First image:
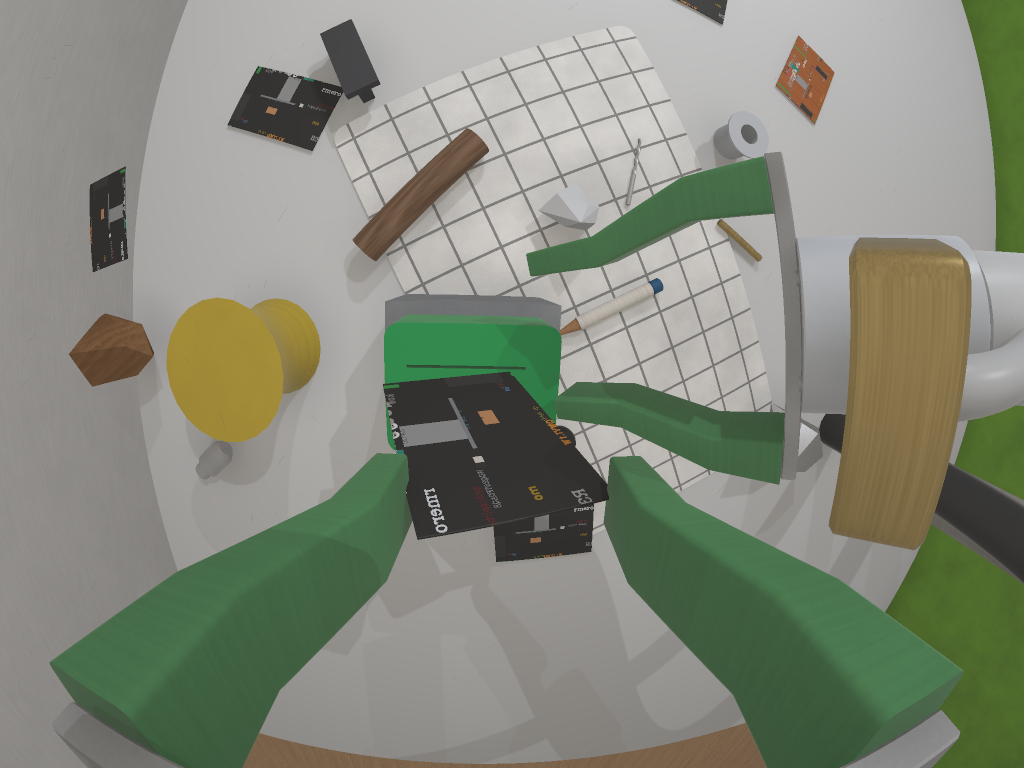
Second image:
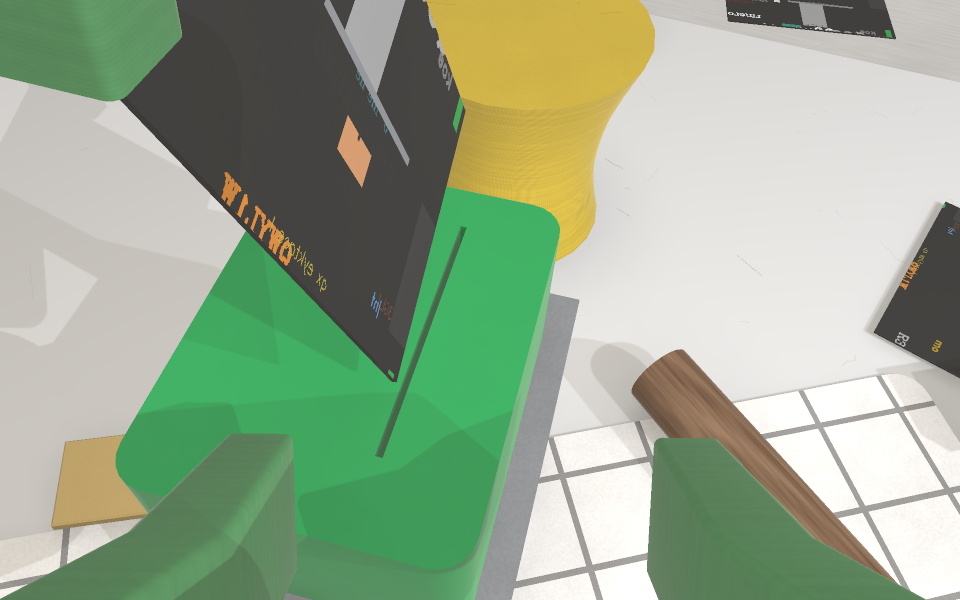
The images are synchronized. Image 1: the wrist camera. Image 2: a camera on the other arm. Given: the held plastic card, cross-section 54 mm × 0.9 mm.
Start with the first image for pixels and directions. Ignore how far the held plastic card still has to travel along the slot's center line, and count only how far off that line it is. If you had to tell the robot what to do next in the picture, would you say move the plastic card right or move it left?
I'd say move it right.
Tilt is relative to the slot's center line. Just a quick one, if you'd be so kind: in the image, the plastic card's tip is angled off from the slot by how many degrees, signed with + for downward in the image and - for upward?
-11°
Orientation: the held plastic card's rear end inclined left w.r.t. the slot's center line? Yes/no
No
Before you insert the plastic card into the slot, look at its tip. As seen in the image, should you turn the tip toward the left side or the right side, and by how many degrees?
The right side, 15 degrees
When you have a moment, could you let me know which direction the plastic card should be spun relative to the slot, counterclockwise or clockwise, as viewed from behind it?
Clockwise
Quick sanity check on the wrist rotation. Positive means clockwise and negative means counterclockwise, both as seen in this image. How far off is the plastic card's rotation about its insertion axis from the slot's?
-2°
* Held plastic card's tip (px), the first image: [448, 378]
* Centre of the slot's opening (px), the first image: [466, 367]
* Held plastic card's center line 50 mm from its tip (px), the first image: [483, 443]
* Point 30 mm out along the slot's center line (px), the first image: [465, 384]
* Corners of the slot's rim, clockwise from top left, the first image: [408, 364], [523, 366], [523, 369], [408, 367]
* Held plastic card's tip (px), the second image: [431, 237]
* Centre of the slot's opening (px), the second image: [425, 329]
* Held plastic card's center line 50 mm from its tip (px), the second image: [323, 38]
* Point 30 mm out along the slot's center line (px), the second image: [422, 221]
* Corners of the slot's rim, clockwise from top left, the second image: [459, 229], [465, 230], [384, 452], [376, 451]
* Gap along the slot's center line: 18 mm
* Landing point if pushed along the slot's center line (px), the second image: [432, 299]
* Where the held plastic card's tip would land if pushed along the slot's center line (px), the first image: [450, 368]
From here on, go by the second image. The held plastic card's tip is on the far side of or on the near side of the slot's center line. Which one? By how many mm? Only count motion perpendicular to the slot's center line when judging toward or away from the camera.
Far side, 7 mm
